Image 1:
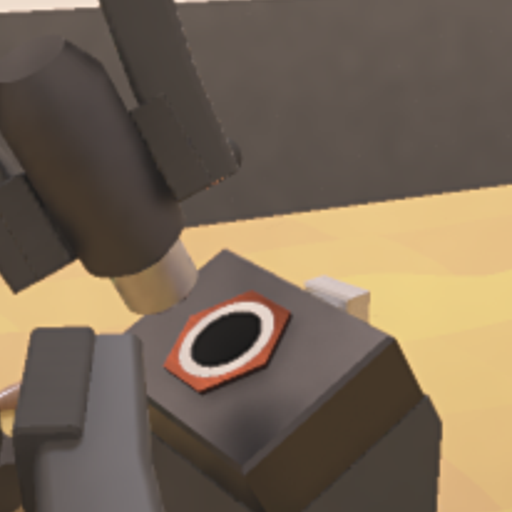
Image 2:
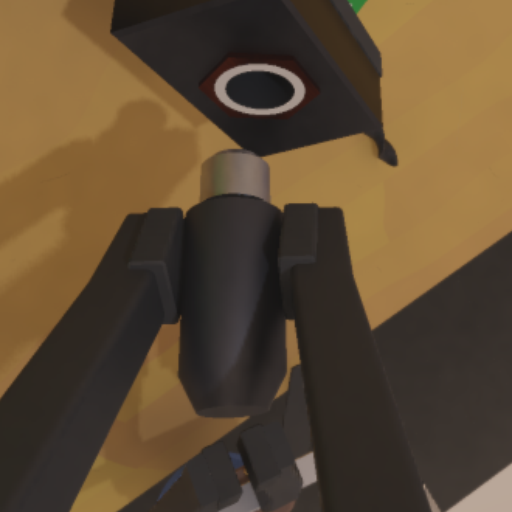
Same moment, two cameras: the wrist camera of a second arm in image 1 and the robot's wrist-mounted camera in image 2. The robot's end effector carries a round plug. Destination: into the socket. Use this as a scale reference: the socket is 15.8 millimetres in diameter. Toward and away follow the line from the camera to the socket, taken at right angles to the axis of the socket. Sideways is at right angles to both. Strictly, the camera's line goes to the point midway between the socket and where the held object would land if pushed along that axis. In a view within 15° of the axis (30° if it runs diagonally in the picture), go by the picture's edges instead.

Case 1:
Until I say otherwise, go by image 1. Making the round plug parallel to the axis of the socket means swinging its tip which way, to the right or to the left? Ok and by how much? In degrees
1 degree right
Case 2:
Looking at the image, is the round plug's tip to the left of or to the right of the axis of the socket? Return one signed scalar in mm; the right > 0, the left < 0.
-6
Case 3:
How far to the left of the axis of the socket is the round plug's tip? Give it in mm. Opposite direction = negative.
+6
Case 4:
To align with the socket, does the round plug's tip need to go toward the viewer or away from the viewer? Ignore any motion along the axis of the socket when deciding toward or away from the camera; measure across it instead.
Away
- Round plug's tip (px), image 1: (166, 295)
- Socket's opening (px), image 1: (226, 338)
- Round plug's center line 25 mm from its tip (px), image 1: (106, 193)
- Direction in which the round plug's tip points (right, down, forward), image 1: [0.38, 0.72, 0.57]
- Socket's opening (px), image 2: (260, 90)
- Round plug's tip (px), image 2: (235, 160)
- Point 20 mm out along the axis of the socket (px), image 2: (258, 167)
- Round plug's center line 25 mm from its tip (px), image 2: (234, 266)
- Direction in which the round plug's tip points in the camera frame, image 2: [-0.07, -0.90, 0.44]
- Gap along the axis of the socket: 17 mm
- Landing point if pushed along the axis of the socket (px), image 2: (238, 96)
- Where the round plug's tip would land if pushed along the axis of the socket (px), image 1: (204, 357)
